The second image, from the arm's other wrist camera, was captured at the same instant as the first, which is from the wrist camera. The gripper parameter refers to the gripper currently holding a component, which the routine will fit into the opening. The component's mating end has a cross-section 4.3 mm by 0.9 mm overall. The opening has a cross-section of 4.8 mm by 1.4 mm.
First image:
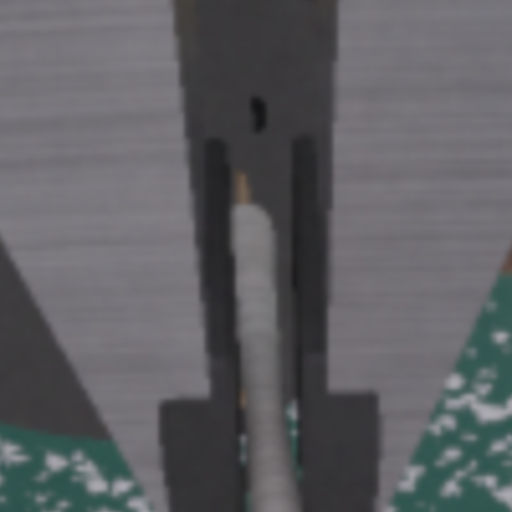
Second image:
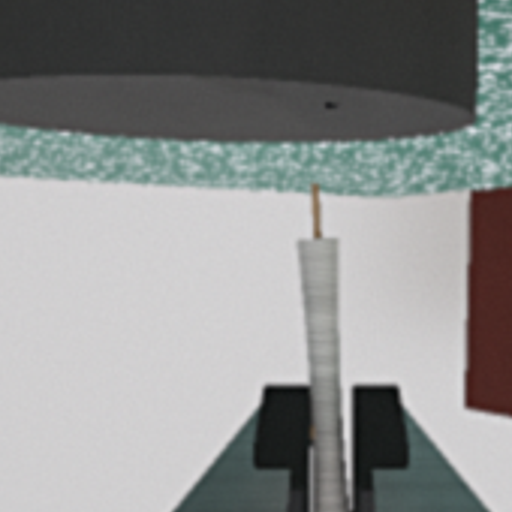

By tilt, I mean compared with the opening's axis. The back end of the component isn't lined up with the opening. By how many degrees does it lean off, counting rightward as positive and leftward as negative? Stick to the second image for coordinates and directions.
+4.6°

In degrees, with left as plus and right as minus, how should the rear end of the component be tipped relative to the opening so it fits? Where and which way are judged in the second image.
+4.6°

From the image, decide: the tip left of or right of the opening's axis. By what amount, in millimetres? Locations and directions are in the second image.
1.6 mm left

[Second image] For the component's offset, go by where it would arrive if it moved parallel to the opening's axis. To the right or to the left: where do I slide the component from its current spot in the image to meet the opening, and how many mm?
To the right, 1.6 mm

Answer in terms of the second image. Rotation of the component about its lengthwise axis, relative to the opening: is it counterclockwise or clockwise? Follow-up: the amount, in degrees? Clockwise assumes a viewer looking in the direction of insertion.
Unclear from this view: somewhere between 10.0 degrees clockwise and 25.0 degrees counterclockwise. A closer look or another angle would help.

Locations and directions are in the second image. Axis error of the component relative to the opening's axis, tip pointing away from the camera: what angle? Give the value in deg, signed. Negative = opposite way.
+0.8

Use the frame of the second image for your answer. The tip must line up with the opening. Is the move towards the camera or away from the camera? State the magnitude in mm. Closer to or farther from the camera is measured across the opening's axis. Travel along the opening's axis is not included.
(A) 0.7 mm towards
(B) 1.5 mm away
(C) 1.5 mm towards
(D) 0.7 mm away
C

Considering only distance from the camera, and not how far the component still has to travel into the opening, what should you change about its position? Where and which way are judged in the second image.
Move it closer to the camera
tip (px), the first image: [241, 187]
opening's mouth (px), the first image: [259, 114]
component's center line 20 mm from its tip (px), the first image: [256, 336]
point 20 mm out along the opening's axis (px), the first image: [257, 255]
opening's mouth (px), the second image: [331, 105]
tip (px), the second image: [315, 184]
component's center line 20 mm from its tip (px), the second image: [323, 359]
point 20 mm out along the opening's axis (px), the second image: [326, 282]
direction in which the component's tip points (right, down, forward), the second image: [-0.05, -1.00, 0.08]
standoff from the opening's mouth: 8.9 mm
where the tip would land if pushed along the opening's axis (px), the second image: [317, 106]
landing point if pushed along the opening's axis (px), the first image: [242, 127]
